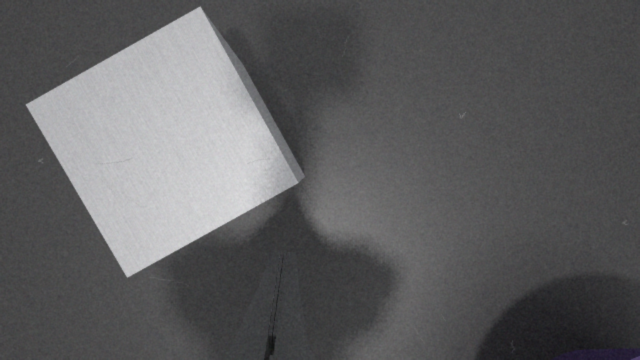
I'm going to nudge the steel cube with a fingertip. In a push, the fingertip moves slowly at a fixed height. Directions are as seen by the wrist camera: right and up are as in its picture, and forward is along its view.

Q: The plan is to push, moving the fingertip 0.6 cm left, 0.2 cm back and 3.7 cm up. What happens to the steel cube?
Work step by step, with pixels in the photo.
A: The push goes from (284, 259) to (266, 153).
In the photo, it goes mostly up.
The center of mass is at (197, 148). Projected to the push's height, it's at (177, 146).
The push's line passes right of the center of mass.
Pushing up, right of the center of mass, turns it counterclockwise.
Answer: It slides, and turns counterclockwise by about 20° (seen from above).

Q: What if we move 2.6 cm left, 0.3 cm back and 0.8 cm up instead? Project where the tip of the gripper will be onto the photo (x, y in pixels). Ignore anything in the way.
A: (205, 237)

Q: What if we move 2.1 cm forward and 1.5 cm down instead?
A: (289, 283)

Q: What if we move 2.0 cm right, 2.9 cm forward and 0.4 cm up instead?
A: (339, 235)

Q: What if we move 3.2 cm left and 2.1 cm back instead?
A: (165, 277)

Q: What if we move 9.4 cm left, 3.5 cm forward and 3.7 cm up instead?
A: (81, 158)
